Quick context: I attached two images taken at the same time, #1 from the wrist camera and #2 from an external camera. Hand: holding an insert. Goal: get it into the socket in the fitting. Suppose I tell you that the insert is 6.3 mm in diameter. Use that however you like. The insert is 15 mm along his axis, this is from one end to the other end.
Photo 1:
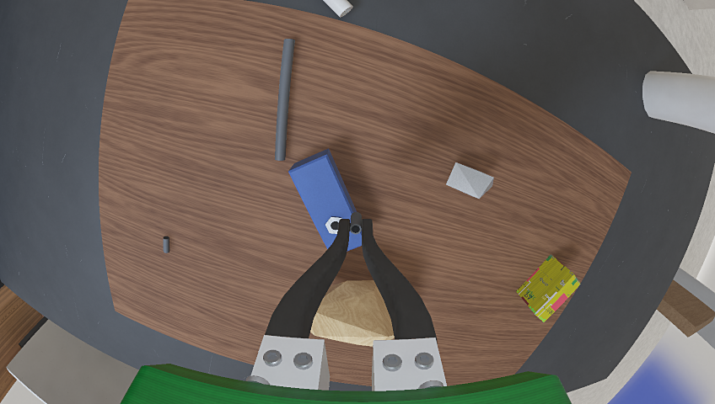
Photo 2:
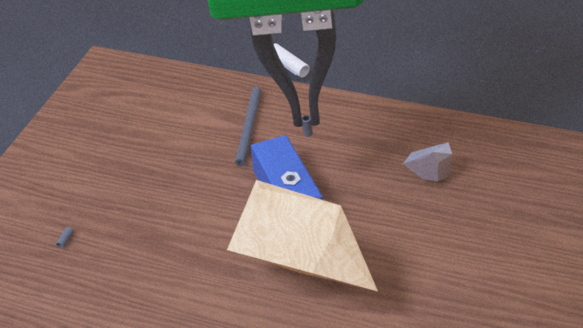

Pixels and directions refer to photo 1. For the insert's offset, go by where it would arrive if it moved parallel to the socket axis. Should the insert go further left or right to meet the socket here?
left
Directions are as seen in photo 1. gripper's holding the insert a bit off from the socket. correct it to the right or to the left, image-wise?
to the left
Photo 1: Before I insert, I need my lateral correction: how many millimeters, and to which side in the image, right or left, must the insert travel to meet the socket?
13 mm, left
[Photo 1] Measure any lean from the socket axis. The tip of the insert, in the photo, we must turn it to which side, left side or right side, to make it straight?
left
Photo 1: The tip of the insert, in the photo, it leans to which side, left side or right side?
right
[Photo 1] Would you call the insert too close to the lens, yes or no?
Yes
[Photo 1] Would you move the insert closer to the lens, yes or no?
No
